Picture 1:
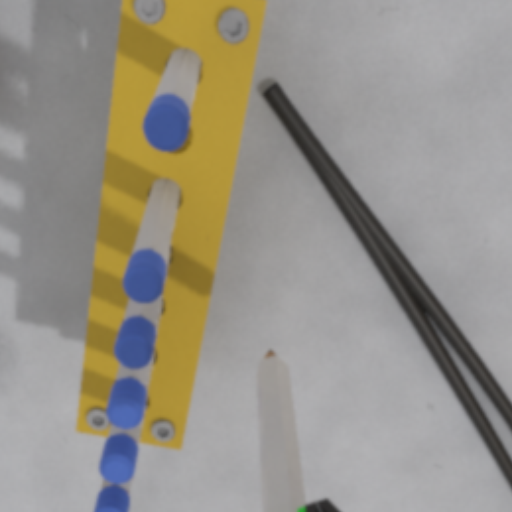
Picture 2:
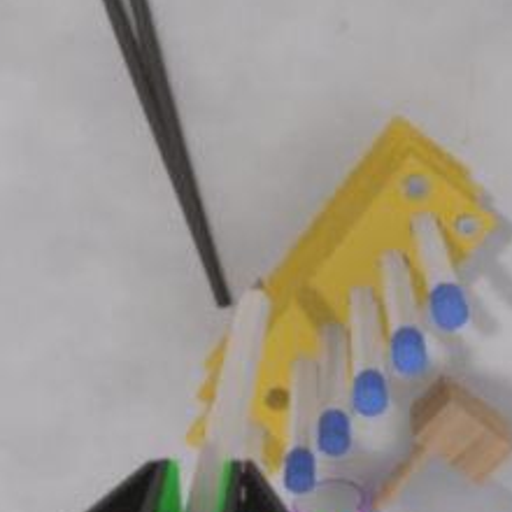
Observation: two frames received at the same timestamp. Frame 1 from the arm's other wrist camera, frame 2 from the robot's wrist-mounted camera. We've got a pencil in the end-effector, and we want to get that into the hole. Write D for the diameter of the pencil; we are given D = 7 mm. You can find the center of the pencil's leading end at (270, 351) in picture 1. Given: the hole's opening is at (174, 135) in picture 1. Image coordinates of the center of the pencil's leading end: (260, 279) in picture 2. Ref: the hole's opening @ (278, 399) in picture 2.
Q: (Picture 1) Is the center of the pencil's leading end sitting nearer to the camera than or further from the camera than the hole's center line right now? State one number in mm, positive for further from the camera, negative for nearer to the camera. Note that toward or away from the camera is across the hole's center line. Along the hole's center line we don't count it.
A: 38.3
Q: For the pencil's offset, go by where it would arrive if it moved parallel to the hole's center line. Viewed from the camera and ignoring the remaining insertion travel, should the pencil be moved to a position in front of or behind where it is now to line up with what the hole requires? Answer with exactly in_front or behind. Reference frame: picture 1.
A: in_front
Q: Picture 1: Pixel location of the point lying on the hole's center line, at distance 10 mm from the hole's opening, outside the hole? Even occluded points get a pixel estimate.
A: (171, 146)
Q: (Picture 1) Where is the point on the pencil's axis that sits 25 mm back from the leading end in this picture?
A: (274, 397)
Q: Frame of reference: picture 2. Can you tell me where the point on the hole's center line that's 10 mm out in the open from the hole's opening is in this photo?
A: (276, 418)
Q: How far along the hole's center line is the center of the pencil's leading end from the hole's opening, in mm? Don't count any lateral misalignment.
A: 20.0 mm
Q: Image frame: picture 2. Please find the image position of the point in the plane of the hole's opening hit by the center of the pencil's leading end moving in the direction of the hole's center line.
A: (265, 249)
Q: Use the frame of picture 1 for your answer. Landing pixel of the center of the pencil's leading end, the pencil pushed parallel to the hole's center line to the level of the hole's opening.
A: (268, 314)
